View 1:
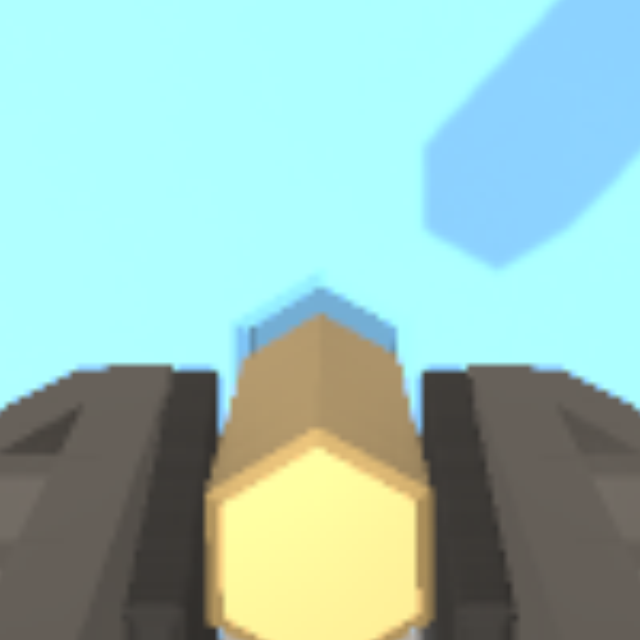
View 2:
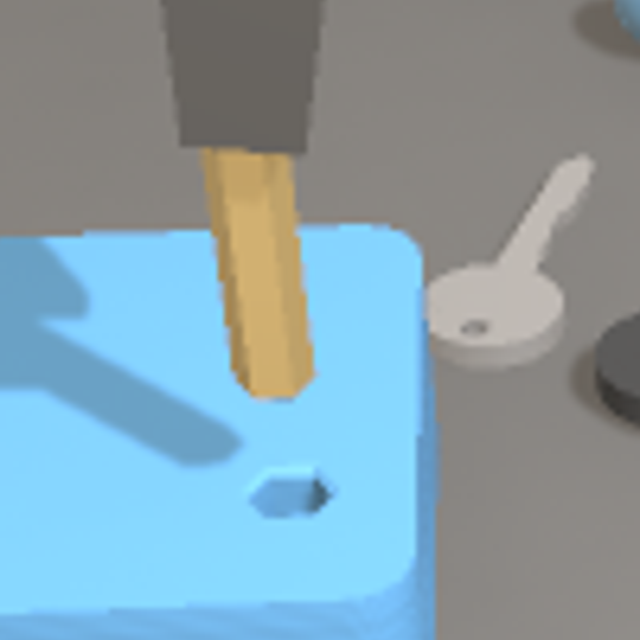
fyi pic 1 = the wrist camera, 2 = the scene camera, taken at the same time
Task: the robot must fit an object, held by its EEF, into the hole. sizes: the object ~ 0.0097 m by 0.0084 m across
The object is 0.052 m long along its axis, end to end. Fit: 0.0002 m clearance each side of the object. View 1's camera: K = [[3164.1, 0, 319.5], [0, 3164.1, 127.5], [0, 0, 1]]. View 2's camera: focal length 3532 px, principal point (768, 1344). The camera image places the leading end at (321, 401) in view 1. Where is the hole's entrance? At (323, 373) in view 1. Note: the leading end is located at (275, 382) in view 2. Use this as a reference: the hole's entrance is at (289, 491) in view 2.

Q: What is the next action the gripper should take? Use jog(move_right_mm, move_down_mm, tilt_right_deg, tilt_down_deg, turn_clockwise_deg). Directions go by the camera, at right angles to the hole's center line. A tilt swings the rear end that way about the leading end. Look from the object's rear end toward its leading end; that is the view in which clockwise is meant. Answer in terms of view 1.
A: jog(0.1, 0.0, 0, 0, 0)
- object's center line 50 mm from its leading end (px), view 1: (319, 549)
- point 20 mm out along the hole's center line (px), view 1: (323, 412)
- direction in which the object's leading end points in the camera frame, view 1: [0.00, -0.02, 1.00]
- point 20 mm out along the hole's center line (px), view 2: (270, 345)
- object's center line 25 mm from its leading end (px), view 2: (249, 188)
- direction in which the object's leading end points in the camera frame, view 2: [0.01, 0.67, 0.75]
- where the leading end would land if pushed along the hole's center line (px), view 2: (289, 491)
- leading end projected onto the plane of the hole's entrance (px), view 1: (322, 373)
